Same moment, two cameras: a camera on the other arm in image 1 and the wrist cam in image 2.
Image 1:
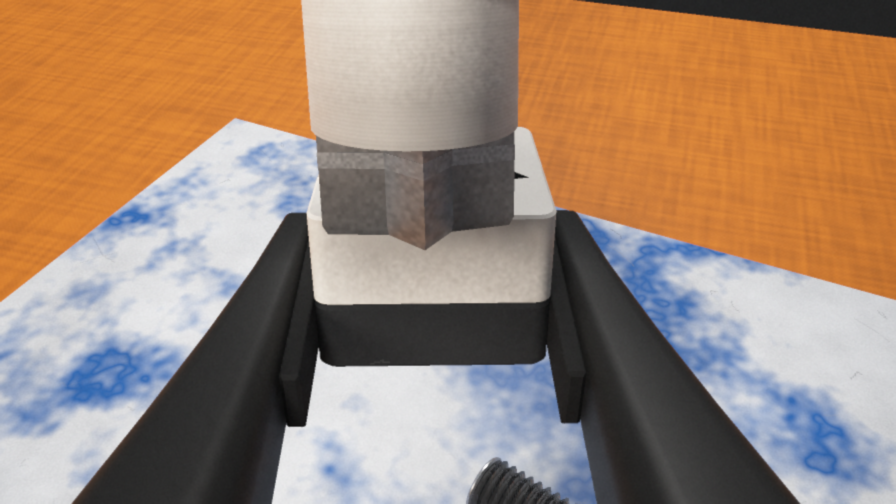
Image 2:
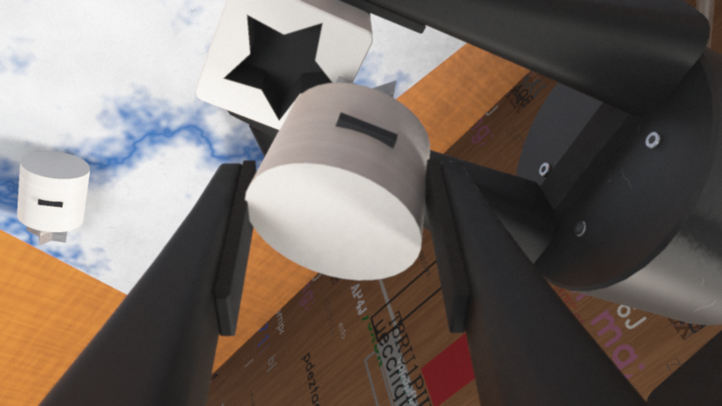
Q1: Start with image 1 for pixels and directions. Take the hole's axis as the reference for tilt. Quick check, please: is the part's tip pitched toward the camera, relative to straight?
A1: Yes

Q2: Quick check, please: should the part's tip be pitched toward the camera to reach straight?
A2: No

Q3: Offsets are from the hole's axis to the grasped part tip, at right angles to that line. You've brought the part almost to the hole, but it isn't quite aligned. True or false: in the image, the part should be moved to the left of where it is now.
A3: False

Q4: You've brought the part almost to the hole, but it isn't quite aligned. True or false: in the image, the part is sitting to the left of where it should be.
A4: True

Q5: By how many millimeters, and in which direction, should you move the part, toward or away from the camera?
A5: 22.7 mm away from the camera

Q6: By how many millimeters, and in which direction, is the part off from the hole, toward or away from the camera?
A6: 22.7 mm toward the camera
